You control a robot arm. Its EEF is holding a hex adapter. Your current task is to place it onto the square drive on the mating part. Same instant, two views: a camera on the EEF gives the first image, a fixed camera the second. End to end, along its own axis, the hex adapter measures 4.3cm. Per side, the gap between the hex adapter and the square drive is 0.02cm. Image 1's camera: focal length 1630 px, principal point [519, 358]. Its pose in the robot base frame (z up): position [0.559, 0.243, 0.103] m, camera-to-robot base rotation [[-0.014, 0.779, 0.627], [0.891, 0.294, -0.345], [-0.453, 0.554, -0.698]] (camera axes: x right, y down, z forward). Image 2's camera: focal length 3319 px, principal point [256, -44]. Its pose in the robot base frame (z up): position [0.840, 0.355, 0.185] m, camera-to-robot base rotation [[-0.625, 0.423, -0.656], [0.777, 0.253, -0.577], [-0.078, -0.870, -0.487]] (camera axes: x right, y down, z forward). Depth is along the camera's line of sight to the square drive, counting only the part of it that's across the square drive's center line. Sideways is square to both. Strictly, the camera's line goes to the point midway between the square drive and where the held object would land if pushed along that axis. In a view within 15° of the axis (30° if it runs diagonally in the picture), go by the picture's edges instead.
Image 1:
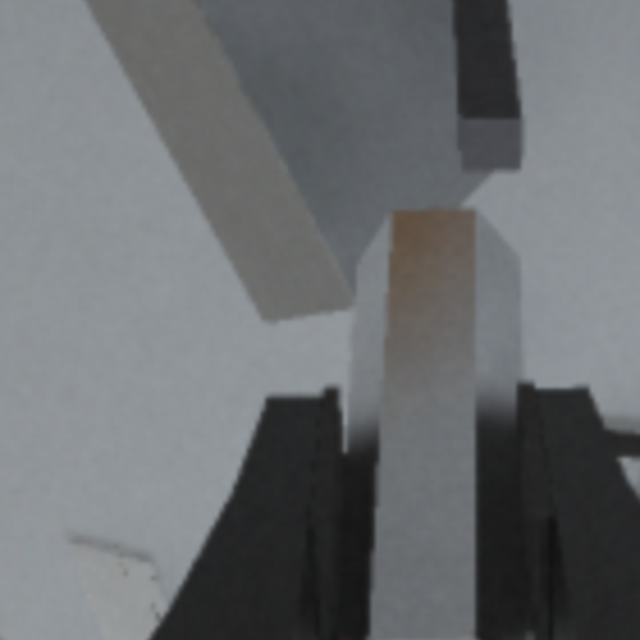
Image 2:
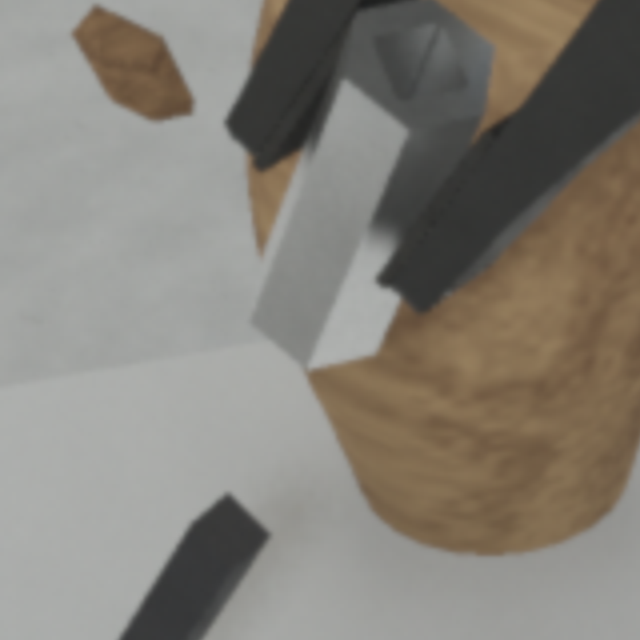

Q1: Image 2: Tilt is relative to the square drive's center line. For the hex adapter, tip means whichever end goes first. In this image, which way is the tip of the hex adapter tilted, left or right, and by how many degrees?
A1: Right, 5 degrees
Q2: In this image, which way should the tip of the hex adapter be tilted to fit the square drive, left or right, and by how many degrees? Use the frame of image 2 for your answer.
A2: Left, 5 degrees
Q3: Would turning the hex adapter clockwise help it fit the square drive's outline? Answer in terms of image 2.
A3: No.
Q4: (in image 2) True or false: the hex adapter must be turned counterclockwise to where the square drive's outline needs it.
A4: True
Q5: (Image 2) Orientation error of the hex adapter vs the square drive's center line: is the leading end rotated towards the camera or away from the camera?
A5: away
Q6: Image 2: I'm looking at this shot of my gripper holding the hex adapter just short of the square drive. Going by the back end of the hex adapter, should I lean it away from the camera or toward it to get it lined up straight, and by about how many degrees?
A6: Away from the camera, 9°
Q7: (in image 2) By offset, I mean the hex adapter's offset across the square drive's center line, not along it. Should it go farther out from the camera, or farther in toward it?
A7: Farther in toward the camera, 7.0 mm.
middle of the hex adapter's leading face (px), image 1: [439, 258]
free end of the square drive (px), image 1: [491, 144]
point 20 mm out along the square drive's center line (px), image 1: [502, 256]
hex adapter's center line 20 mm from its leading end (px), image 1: [434, 434]
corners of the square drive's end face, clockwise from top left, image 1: [461, 118], [523, 117], [522, 170], [461, 171]
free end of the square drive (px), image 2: [230, 530]
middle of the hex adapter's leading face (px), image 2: [317, 307]
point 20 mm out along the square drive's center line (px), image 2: [297, 425]
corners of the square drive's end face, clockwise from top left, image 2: [188, 524], [228, 491], [273, 535], [233, 569]
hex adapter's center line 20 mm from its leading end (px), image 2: [362, 200]
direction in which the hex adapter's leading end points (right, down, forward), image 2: [-0.19, 0.57, 0.80]
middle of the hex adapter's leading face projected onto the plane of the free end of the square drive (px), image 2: [223, 458]
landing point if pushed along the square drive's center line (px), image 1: [432, 98]
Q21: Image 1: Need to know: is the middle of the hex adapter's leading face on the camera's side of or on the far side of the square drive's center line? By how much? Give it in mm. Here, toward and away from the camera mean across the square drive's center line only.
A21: 5.9 mm to the camera's side
